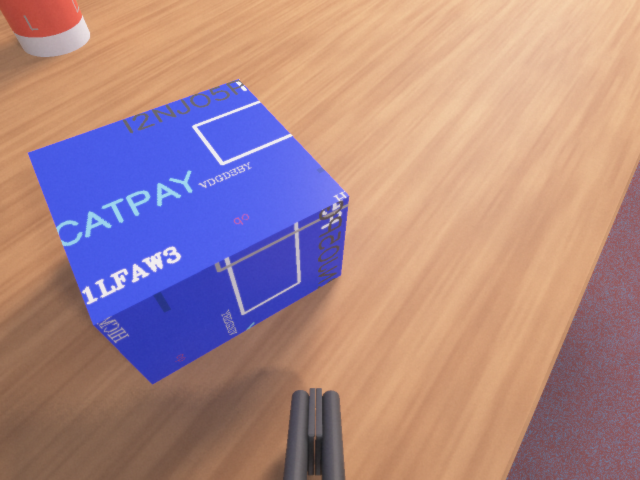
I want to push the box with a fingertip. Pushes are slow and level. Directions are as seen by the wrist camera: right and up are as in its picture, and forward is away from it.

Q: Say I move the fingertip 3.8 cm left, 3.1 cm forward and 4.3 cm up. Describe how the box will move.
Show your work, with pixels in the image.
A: The push goes from (315, 405) to (232, 284).
In the image, it goes mostly up.
The center of mass is at (198, 219). Projected to the push's height, it's at (206, 241).
The push's line passes through the center of mass.
Pushing up, through the center of mass, slides it with almost no turn.
Answer: It slides along with almost no turn.

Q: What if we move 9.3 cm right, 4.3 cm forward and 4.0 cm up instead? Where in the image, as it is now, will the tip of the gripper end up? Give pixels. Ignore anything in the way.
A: (507, 287)

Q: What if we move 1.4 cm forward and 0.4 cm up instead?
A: (315, 382)

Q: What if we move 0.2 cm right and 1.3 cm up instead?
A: (319, 371)
